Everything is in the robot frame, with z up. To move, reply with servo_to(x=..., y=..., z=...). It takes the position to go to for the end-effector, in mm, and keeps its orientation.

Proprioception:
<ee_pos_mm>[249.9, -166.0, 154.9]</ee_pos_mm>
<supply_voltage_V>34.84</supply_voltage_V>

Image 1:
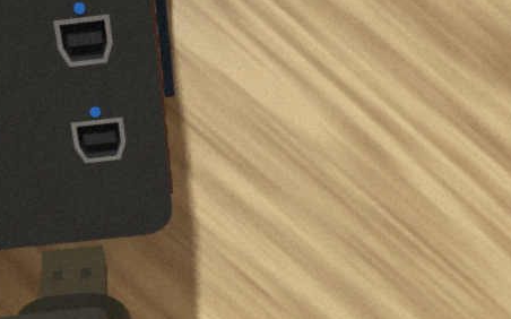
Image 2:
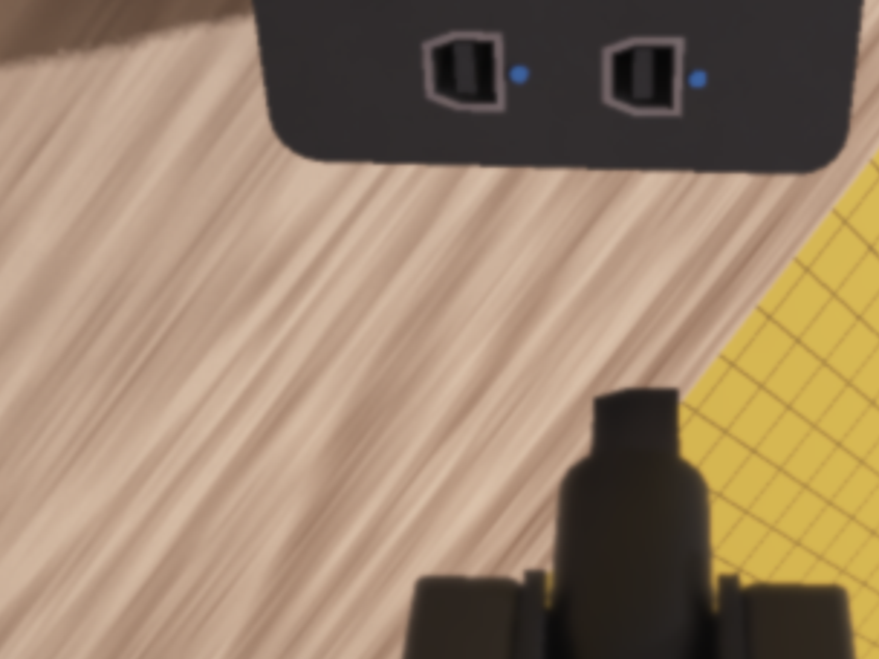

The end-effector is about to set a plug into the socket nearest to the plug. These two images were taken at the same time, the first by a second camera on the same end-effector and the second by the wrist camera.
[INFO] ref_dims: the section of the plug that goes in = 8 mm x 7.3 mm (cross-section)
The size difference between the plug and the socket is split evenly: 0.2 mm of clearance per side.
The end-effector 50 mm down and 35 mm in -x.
servo_to(x=214.9, y=-166.0, z=104.9)
